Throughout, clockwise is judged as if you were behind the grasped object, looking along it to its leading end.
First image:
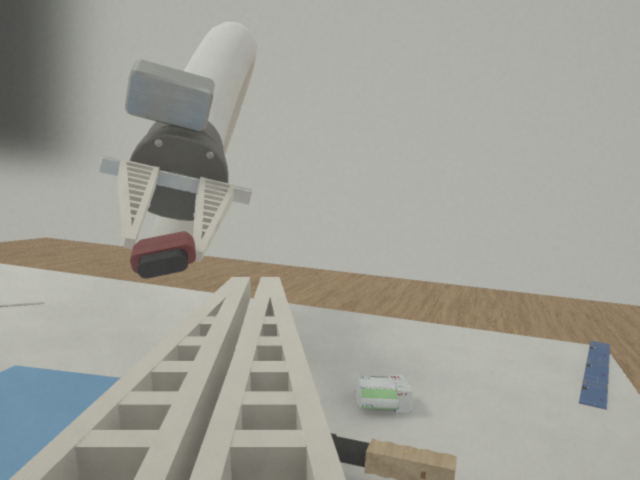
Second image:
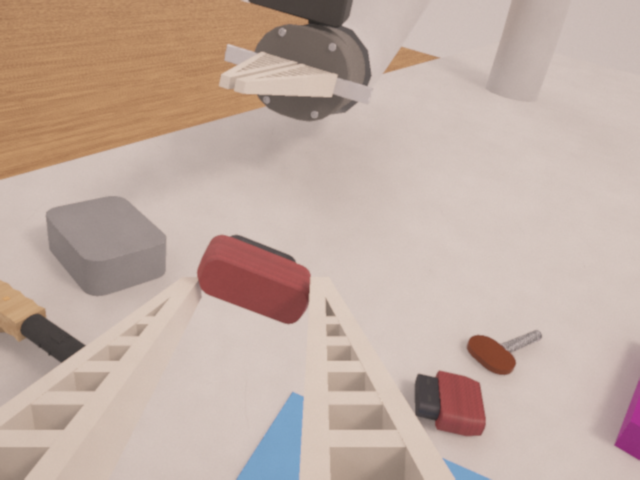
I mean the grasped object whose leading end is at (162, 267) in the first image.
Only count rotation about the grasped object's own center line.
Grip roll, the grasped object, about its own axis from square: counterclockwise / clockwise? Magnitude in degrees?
24 degrees clockwise

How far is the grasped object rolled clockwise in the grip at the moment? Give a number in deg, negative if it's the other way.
24
